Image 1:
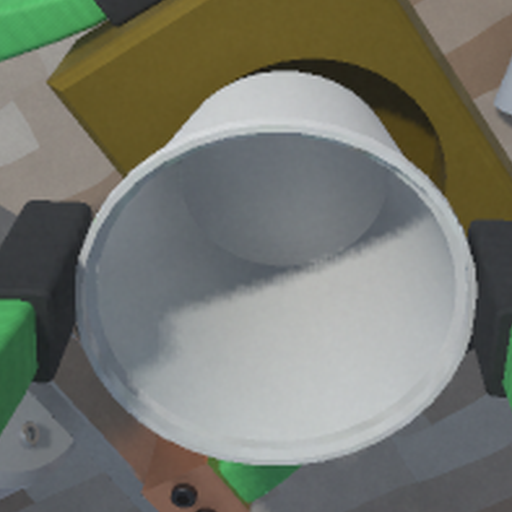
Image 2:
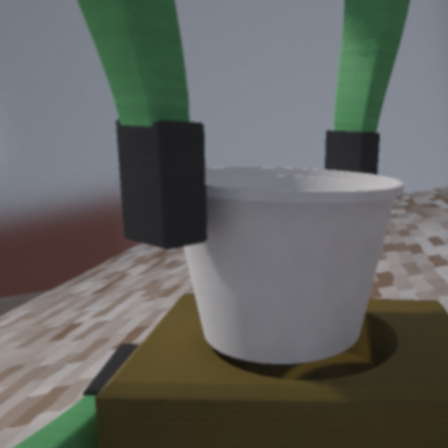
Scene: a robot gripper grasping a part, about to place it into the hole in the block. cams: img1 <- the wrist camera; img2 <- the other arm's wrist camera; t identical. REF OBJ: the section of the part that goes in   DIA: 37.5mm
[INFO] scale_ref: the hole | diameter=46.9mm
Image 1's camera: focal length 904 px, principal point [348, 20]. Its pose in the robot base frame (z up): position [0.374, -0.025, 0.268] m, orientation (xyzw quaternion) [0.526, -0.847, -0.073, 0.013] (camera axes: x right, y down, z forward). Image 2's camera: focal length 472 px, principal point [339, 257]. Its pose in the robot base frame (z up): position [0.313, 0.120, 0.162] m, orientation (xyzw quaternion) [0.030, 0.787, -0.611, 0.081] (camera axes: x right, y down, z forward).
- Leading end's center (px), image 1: [285, 173]
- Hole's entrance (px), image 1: [312, 183]
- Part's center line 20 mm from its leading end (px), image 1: [281, 237]
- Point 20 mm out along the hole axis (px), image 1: [312, 247]
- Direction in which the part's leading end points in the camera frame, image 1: [-0.04, -0.32, 0.95]
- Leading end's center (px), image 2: [283, 327]
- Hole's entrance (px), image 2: [305, 333]
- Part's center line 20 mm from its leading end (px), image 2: [284, 248]
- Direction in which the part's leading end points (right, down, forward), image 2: [-0.05, 0.97, 0.26]
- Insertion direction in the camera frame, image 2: [-0.05, 0.97, 0.26]
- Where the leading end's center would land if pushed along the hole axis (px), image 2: [283, 336]
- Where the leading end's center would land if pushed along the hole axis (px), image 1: [285, 167]
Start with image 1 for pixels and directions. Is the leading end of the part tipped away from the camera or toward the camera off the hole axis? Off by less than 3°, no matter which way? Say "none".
none
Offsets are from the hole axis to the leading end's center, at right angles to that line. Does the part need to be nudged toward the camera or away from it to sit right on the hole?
Away from it
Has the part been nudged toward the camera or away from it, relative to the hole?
Toward it
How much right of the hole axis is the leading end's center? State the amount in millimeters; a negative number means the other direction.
-4.8
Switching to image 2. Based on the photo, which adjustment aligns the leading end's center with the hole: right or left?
Right
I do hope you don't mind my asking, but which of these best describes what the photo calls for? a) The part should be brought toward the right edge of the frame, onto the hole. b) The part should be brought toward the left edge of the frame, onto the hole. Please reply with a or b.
a
